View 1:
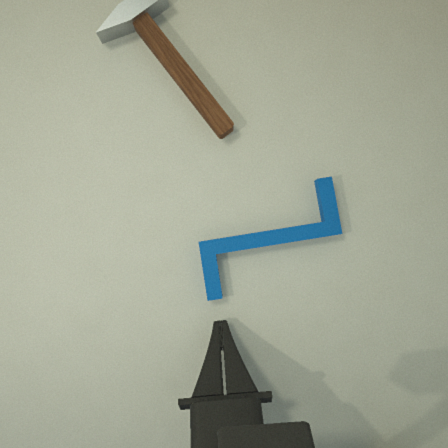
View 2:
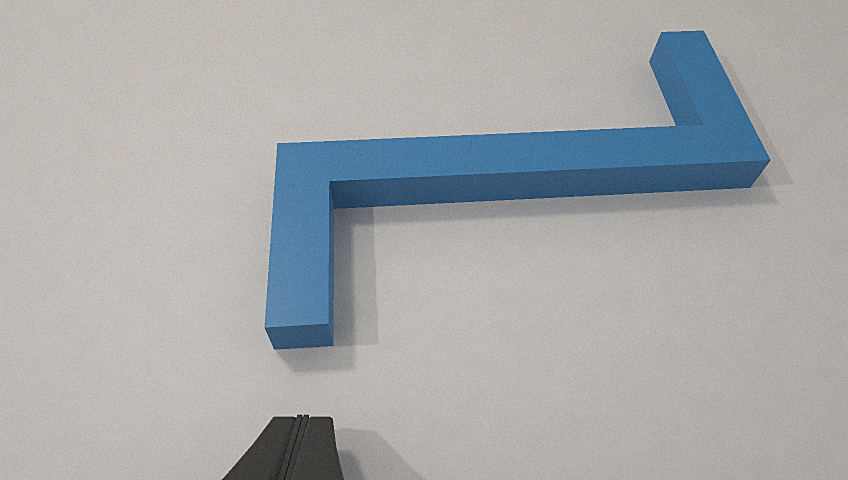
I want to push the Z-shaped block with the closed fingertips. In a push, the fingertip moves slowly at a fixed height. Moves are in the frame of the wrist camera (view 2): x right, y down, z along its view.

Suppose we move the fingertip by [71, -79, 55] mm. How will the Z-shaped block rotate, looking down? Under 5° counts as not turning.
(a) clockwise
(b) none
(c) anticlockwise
b

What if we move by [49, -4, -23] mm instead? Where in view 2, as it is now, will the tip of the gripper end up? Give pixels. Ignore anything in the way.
[520, 444]

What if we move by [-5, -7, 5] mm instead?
[288, 397]
